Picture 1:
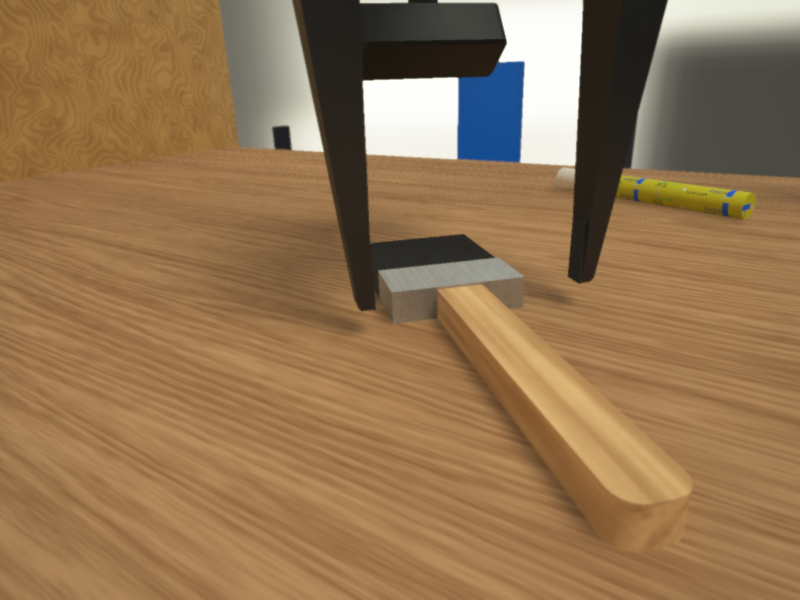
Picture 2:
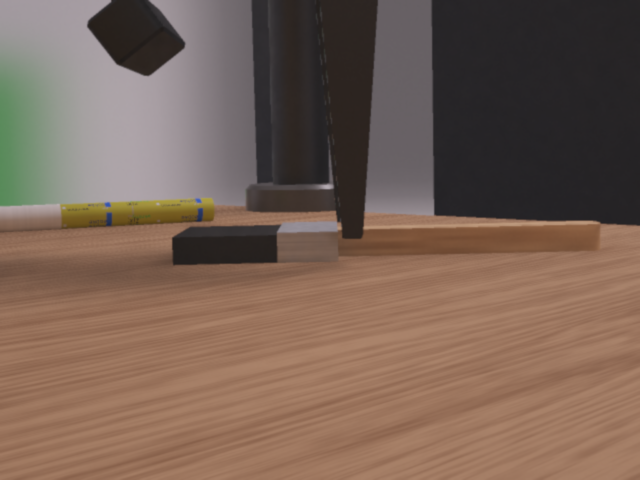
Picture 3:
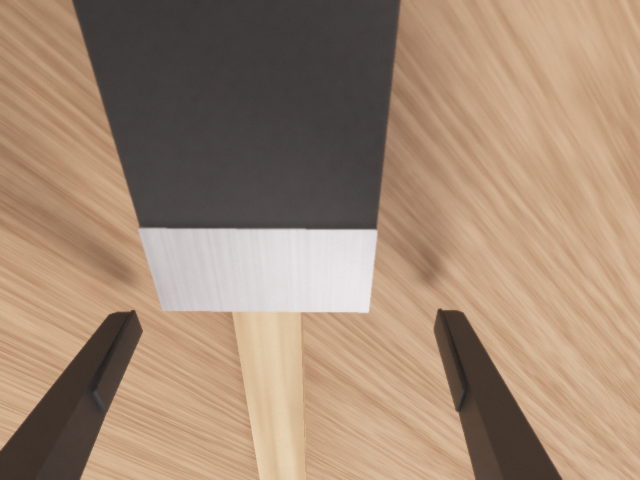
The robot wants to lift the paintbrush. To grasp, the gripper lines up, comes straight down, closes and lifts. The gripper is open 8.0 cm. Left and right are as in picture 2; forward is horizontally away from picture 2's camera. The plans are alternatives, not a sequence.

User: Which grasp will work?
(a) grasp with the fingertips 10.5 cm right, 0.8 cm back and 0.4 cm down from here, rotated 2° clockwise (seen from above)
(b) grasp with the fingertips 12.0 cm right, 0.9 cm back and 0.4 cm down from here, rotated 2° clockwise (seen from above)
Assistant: (a)

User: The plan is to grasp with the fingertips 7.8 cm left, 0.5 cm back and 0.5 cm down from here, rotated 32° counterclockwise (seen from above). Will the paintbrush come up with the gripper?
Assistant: No.

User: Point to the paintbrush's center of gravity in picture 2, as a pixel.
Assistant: (339, 240)

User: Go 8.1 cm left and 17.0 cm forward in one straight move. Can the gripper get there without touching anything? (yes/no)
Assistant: no

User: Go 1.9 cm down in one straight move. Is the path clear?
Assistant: No

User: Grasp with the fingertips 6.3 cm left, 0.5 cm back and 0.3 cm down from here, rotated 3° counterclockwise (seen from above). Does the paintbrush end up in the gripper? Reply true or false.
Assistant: true

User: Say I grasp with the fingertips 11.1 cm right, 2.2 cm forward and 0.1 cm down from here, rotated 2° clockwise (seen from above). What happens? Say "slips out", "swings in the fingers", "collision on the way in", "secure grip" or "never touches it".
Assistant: slips out

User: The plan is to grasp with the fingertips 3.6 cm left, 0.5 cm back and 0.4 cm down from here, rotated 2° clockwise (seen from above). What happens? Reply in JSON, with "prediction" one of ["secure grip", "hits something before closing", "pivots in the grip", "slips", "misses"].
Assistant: {"prediction": "secure grip"}

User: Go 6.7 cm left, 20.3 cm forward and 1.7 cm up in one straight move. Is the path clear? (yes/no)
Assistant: no

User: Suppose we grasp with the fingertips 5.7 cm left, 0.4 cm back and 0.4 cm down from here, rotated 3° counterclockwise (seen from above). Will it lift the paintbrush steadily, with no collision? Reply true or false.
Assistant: true

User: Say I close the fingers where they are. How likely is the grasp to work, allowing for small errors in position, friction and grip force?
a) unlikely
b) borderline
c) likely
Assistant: b

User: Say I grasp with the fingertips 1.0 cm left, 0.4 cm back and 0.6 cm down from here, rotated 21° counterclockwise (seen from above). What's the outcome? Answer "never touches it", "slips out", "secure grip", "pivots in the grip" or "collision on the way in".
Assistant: secure grip

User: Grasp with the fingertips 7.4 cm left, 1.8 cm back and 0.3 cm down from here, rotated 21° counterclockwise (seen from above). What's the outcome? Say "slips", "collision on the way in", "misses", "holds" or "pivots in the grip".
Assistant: slips

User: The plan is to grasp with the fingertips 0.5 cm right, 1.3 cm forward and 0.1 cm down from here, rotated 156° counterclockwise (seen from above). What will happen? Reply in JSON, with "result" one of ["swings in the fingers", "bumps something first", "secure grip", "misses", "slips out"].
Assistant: {"result": "bumps something first"}

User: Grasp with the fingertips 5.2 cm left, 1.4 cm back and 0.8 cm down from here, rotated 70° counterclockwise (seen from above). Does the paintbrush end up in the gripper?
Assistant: No
